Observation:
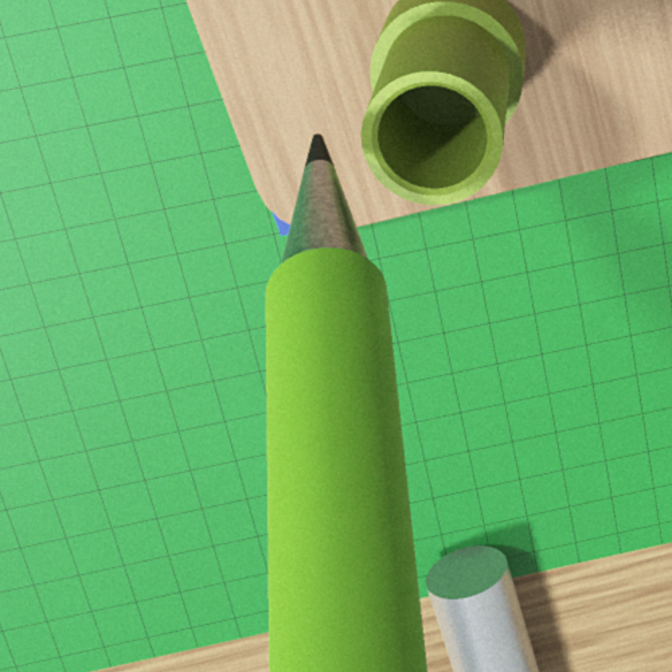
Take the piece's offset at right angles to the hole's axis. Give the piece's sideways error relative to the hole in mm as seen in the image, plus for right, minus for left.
-14 mm
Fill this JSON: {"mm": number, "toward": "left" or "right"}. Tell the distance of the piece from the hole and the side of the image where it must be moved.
{"mm": 14, "toward": "right"}
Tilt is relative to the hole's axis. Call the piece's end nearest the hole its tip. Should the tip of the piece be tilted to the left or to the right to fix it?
The tip should be tilted to the right.
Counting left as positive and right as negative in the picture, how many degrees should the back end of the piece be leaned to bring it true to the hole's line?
14°
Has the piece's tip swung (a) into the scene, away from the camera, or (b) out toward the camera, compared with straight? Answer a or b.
b
